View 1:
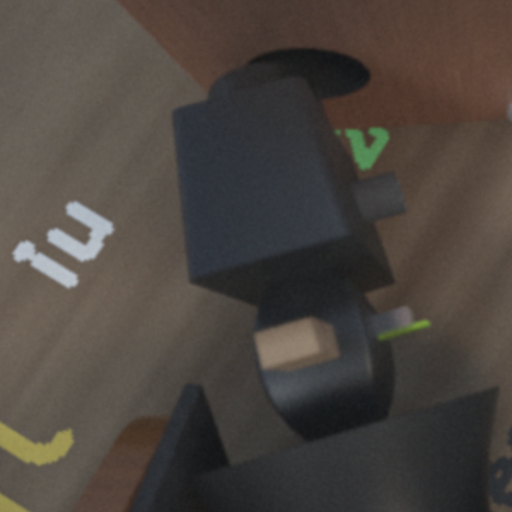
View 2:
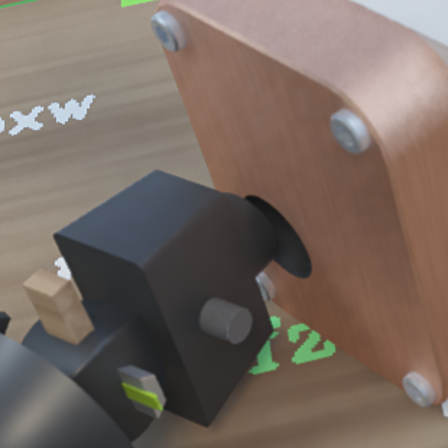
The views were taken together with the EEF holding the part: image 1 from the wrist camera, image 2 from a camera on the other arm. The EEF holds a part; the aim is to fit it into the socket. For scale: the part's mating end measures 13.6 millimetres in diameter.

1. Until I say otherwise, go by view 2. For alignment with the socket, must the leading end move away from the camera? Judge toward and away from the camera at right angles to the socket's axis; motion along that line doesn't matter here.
no
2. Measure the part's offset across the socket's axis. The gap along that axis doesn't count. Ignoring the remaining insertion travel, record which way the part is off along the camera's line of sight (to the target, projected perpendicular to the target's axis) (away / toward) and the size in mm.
Away, 4 mm
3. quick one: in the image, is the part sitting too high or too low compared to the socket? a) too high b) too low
a
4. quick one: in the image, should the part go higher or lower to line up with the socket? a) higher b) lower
b
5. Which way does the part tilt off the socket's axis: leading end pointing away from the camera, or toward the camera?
away
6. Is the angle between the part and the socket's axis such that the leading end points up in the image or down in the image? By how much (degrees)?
8° up
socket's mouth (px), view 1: x=308, y=75
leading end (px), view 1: x=262, y=88
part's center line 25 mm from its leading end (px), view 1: x=310, y=276
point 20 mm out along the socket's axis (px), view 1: x=314, y=229
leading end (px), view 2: x=245, y=225
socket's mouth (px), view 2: x=276, y=237
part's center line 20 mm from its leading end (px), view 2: x=160, y=309
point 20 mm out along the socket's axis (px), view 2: x=174, y=313
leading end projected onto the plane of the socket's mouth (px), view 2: x=252, y=219
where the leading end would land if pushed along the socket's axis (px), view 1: x=262, y=76
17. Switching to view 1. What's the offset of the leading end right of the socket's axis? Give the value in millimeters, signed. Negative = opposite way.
-6
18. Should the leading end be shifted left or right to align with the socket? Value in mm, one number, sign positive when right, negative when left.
6
